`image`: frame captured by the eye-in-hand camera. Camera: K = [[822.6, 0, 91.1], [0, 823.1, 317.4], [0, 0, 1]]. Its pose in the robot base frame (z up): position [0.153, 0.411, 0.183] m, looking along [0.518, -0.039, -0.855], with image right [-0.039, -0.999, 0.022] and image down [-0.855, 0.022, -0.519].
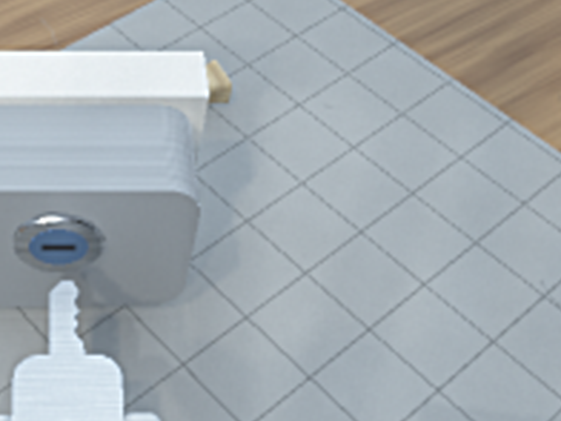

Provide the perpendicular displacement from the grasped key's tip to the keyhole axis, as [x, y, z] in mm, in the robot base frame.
[0.0, 1.9, 2.6]

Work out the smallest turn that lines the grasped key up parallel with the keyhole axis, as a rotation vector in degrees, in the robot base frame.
[0, 0, 0]

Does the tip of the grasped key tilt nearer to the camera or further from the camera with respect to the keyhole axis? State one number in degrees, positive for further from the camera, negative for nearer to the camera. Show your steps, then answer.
If it were straight, the grasped key would be seen about 56° from end-on
It's seen about 56° from end-on
Its back end leans 56 - 56 = 0°
Final answer: 0

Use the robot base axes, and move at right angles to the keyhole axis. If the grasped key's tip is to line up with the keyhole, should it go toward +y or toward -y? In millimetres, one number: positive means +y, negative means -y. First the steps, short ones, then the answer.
Move to the right ≈ -1.9 mm, along [-0.02, -1.00, -0.01]
Move further from the camera ≈ -2.5 mm, along [0.00, 0.01, -1.00]
y: -1.9 × -1.0 + -2.5 × 0.01 = 1.9 mm
Final answer: +1.9

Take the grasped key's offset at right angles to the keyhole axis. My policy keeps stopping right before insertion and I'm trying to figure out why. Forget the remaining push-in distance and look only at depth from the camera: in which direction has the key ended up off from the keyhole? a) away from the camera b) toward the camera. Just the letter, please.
a

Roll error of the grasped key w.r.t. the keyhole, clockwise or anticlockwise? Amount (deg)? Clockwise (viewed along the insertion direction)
Can't tell exactly from this view: probably between 23° clockwise and 11° anticlockwise. I'd look again from closer, or from another side.

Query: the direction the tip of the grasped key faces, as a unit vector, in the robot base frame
[1.00, -0.02, 0.00]
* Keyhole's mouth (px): (58, 247)
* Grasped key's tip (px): (67, 283)
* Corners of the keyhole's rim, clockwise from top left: (40, 244), (76, 244), (76, 250), (41, 250)
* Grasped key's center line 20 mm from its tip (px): (67, 361)
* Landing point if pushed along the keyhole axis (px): (66, 253)
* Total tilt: 0°
